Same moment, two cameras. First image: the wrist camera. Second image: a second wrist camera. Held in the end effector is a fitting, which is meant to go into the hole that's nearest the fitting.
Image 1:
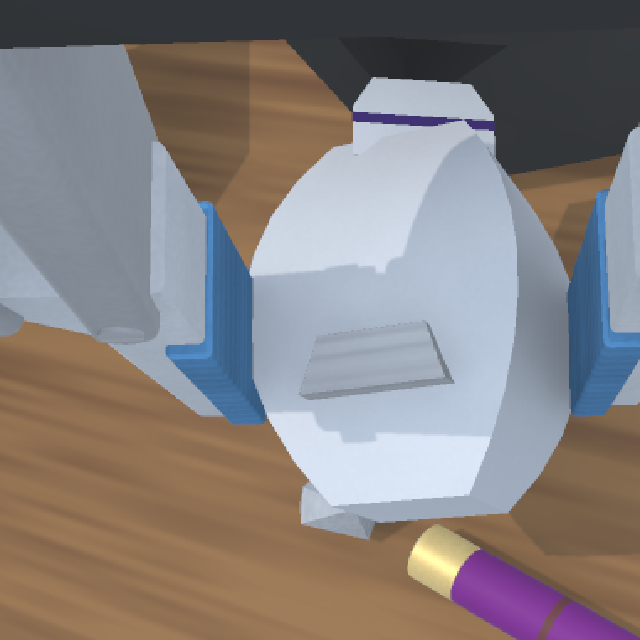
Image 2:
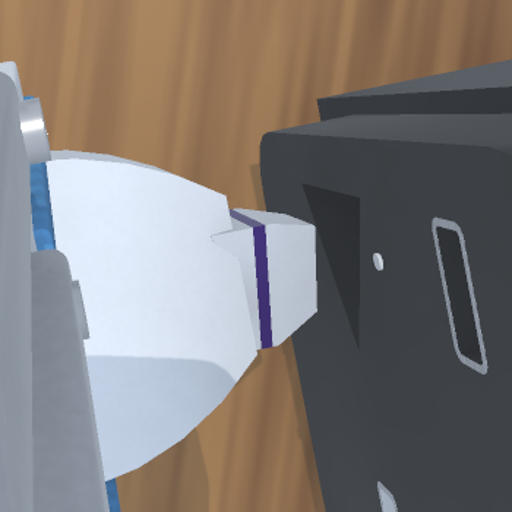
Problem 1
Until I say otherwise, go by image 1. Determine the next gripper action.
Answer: It's lined up and straight, so push it straight in.
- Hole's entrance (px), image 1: [415, 67]
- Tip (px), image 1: [418, 95]
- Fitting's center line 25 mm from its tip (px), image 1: [419, 252]
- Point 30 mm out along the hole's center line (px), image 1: [416, 255]
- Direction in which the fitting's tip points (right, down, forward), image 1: [-0.01, -0.98, 0.19]
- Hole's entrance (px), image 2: [338, 243]
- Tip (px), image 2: [305, 250]
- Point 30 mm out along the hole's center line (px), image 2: [114, 288]
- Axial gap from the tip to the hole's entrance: 4 mm
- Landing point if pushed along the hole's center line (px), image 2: [336, 243]
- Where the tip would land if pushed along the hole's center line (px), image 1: [418, 70]
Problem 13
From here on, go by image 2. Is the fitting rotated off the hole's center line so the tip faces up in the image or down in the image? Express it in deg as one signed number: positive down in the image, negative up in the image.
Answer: 0
